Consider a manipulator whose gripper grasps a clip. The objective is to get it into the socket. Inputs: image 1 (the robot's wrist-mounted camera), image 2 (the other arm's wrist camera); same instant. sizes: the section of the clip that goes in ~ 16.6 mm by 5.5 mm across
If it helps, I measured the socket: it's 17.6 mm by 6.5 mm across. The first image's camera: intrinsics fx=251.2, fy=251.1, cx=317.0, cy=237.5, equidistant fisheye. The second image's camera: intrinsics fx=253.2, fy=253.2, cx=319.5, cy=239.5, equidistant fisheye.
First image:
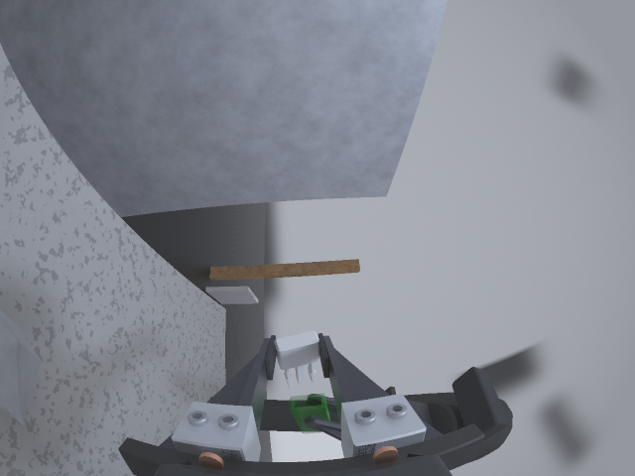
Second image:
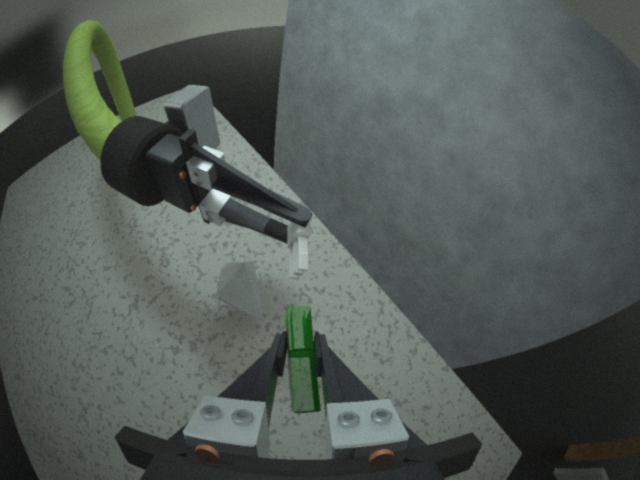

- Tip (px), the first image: (300, 381)
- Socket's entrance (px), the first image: (307, 401)
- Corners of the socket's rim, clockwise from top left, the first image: (293, 398), (321, 396), (321, 404), (293, 407)
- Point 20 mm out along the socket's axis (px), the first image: (302, 387)
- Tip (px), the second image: (298, 274)
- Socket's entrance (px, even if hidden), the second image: (297, 313)
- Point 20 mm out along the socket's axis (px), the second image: (294, 279)
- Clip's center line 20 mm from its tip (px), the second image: (298, 242)
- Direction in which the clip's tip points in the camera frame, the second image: [0.04, 0.86, -0.50]
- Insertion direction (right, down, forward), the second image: [0.10, 0.80, -0.59]
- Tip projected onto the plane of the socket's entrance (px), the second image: (301, 313)
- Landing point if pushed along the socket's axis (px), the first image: (306, 398)

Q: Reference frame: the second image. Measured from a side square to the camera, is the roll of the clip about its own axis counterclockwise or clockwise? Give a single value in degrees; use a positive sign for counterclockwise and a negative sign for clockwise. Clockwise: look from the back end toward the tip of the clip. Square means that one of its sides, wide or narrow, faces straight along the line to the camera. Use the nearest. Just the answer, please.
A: 21

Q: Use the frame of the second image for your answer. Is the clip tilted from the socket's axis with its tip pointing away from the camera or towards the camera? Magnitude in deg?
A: 6 degrees away

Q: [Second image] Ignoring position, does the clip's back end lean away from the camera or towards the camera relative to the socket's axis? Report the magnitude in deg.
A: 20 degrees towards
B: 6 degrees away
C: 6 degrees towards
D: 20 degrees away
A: C

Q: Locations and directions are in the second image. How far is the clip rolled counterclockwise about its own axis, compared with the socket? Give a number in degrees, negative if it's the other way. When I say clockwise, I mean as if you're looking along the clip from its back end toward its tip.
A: 16

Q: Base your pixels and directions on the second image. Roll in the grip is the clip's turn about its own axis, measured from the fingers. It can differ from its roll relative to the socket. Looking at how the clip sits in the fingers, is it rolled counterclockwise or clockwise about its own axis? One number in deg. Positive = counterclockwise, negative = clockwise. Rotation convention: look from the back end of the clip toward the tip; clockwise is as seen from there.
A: 15

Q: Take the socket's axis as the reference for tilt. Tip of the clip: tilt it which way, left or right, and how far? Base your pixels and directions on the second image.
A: 3° to the right
